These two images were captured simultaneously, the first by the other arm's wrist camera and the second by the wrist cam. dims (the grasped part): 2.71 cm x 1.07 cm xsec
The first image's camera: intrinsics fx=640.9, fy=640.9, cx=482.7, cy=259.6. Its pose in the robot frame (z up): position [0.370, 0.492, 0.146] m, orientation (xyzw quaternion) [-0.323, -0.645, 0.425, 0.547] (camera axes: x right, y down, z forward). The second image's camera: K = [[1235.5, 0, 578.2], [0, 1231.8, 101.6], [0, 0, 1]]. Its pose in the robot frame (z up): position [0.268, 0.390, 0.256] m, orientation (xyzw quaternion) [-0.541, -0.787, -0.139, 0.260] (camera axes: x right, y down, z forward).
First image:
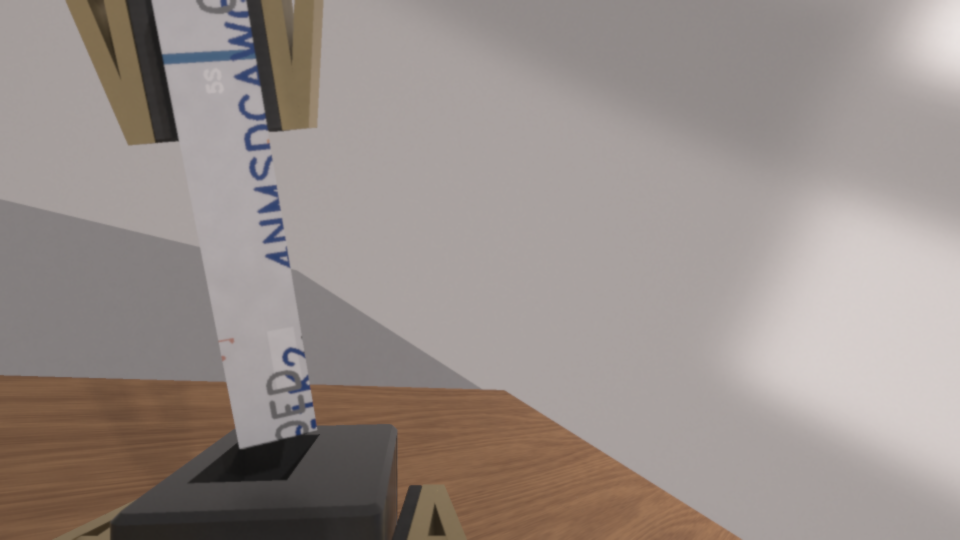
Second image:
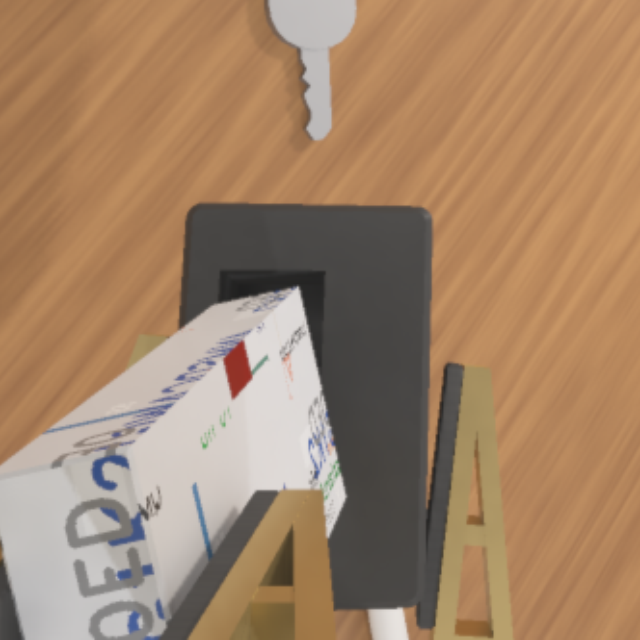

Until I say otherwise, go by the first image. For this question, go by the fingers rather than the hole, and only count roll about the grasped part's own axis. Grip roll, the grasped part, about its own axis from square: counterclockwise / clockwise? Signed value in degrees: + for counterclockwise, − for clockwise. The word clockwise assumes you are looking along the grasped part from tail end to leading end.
13

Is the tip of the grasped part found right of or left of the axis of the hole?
right

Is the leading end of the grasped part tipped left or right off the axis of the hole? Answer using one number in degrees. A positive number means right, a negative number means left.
10

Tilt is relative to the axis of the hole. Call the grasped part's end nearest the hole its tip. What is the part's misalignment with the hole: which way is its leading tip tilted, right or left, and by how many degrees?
Right, 10 degrees

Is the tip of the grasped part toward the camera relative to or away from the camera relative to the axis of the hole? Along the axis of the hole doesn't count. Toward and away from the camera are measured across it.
toward

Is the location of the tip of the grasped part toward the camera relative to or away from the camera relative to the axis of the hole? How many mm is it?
toward, 2.4 mm

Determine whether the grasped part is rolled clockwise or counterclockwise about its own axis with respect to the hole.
counterclockwise

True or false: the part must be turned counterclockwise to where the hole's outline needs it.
False

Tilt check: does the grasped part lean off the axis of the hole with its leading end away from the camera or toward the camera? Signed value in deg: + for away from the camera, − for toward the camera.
13

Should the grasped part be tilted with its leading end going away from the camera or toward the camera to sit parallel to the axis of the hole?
toward
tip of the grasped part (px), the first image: (276, 405)
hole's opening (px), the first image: (263, 455)
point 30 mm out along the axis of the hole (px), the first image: (265, 273)
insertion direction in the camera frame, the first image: [0.01, 1.00, -0.05]
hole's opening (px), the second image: (267, 385)
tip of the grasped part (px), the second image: (280, 400)
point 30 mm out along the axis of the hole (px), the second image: (242, 384)
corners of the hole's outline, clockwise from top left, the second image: (219, 269), (325, 270), (315, 504), (205, 506)
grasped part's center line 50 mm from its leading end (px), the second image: (158, 563)
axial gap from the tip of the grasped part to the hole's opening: 8.4 mm
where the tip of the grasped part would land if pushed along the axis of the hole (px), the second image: (285, 400)
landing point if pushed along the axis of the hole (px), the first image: (275, 457)
